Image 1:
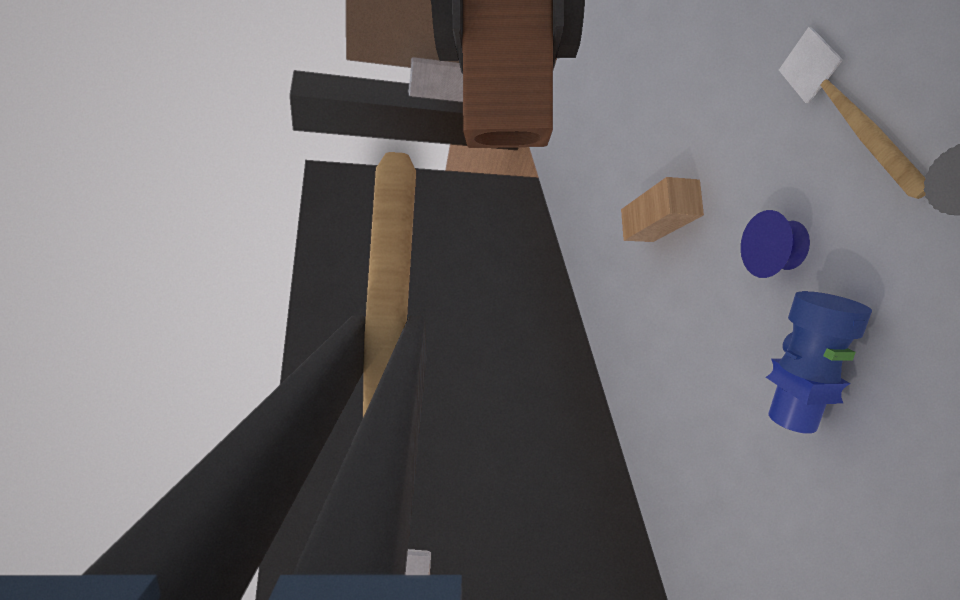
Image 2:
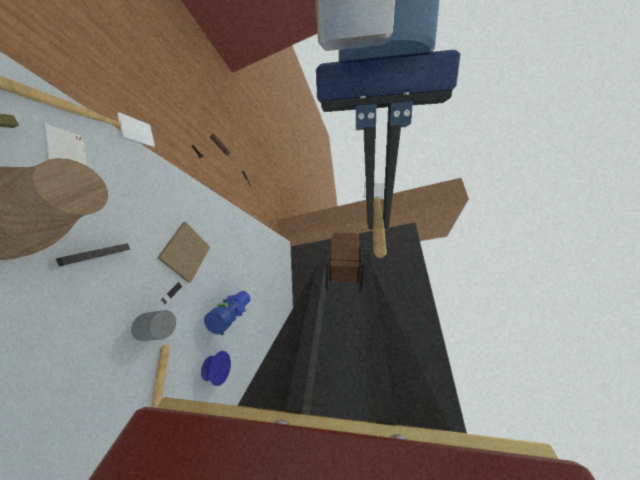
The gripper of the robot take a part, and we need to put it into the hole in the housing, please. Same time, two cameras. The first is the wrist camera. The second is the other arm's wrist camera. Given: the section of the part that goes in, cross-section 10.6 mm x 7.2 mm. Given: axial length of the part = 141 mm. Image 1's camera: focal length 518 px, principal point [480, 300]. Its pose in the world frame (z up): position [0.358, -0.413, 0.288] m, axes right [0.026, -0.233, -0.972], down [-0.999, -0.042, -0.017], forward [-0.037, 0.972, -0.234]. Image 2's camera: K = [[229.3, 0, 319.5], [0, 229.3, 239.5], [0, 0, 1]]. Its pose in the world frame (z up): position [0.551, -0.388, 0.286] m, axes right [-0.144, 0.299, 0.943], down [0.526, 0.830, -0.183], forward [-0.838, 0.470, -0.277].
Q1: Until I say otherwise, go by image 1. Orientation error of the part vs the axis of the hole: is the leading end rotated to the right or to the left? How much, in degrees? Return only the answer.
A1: Right, 3.8°
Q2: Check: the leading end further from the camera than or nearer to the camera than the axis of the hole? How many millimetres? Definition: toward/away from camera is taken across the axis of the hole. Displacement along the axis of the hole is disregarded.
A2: Further, 15 mm
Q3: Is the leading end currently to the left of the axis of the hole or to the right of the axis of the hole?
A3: Left
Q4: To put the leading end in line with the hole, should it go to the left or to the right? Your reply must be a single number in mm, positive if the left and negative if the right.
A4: -28
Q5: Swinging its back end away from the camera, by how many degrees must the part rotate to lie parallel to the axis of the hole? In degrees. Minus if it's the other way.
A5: 6.5
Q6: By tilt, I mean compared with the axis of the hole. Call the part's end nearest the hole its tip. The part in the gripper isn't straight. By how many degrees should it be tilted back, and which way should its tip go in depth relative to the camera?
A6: 6.5°, tip toward the camera
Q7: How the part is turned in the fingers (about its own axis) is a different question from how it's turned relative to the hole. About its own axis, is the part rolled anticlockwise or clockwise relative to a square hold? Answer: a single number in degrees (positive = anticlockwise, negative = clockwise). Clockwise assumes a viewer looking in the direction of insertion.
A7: 3.4
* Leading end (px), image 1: [397, 155]
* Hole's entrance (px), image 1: [507, 138]
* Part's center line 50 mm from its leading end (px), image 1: [384, 344]
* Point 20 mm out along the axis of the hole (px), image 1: [508, 223]
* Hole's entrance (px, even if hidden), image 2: [345, 241]
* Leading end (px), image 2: [380, 255]
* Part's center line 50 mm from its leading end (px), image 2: [378, 222]
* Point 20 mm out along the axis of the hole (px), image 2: [345, 229]
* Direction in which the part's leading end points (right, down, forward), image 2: [-0.16, 0.61, -0.77]
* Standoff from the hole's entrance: 0 mm
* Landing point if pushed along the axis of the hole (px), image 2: [380, 255]
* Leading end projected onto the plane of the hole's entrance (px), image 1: [397, 153]
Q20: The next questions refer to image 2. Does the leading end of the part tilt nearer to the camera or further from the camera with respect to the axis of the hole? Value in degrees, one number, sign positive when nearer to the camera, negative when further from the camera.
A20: -6.3
